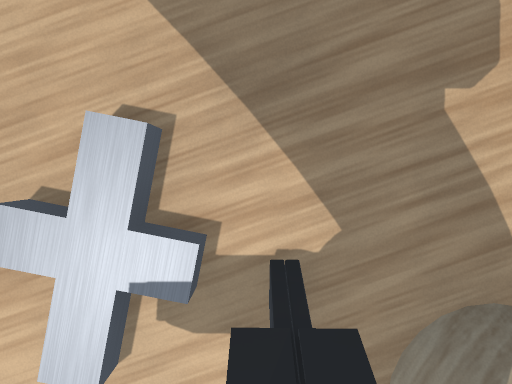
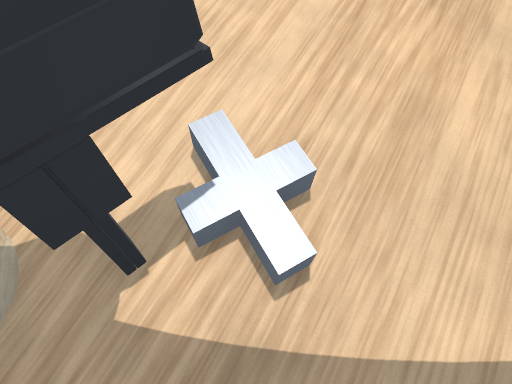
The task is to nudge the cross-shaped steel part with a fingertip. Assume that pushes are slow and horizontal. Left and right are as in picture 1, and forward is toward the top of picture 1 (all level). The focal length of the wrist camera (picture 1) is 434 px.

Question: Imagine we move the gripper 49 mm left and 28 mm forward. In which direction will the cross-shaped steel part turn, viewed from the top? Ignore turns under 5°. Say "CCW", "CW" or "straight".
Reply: CCW
